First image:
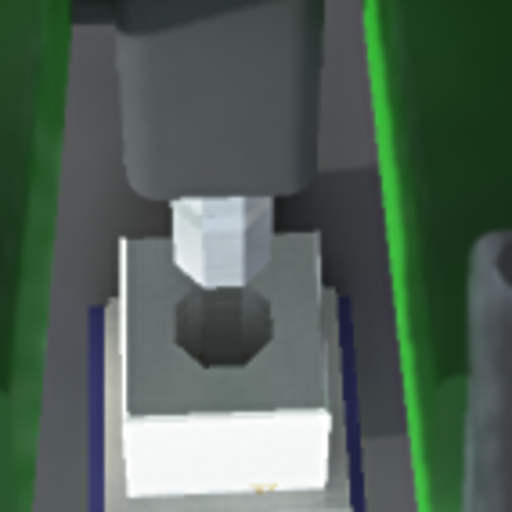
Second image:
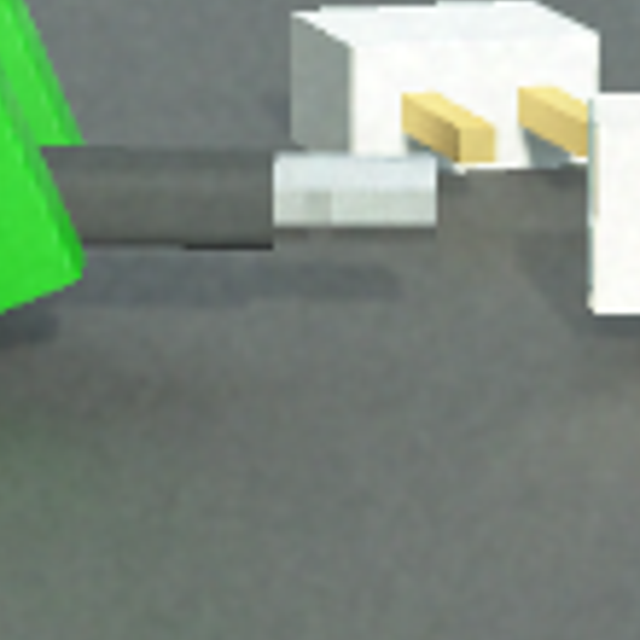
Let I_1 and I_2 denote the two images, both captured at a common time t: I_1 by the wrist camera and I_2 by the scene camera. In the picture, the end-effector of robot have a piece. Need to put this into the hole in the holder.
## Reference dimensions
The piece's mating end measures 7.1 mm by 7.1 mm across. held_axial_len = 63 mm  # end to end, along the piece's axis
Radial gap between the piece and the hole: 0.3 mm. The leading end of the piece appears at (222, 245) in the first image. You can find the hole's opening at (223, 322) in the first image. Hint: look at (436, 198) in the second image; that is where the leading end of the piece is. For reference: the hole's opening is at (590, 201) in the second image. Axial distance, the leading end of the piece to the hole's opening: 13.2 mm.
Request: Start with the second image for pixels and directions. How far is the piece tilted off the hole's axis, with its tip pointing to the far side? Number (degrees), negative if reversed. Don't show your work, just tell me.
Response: 0
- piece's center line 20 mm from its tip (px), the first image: (220, 107)
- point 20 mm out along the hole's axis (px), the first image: (221, 199)
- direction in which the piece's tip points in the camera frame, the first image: [-0.02, 0.63, 0.78]
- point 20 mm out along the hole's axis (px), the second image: (357, 200)
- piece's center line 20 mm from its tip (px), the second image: (203, 197)
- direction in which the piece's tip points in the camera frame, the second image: [1.00, 0.01, -0.04]
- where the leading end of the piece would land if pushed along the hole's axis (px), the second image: (590, 199)
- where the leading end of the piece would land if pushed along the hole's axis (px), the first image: (223, 324)
